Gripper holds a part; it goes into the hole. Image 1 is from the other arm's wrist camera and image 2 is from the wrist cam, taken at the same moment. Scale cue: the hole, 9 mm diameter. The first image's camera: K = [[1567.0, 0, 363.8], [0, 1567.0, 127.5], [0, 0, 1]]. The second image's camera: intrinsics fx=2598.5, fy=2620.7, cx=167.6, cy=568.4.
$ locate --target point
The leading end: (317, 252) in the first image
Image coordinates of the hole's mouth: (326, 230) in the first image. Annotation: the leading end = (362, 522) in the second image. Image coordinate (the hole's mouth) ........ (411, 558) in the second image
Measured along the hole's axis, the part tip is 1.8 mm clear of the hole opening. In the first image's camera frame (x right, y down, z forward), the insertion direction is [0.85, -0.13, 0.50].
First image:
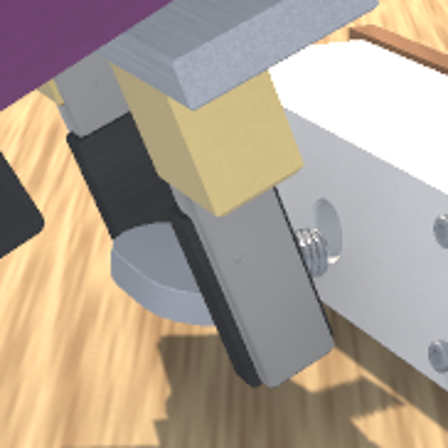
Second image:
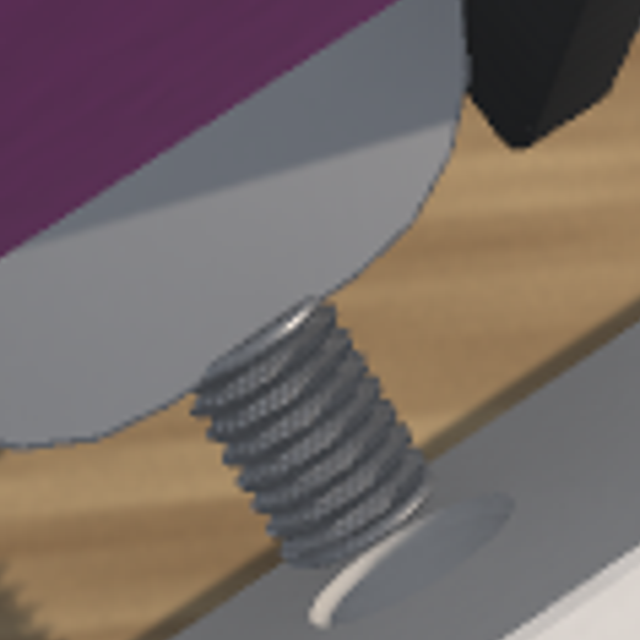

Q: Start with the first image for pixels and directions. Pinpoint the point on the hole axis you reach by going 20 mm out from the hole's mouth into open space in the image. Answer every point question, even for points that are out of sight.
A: (211, 251)
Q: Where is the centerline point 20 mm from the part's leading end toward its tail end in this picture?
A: (203, 269)
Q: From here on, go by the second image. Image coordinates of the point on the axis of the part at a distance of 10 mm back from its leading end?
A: (247, 333)
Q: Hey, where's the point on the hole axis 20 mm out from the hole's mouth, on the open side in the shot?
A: (173, 161)
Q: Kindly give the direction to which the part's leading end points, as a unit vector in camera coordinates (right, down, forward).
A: [0.52, 0.81, 0.26]
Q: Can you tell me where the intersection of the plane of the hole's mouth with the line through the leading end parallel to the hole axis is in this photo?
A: (382, 554)
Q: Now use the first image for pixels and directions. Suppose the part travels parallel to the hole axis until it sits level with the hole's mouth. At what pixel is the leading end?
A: (326, 250)
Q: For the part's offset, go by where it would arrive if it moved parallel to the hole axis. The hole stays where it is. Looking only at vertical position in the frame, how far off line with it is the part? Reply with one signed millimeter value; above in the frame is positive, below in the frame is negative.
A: -3.1 mm
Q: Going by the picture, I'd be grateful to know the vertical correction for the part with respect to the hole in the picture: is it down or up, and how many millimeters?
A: Up, 3.1 mm
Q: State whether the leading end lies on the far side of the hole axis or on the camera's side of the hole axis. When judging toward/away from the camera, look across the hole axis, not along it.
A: far side
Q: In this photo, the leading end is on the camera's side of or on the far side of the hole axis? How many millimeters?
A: 1.0 mm to the far side
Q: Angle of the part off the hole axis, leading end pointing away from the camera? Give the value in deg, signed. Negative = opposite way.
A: +2
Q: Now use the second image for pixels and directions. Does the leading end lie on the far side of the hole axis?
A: yes
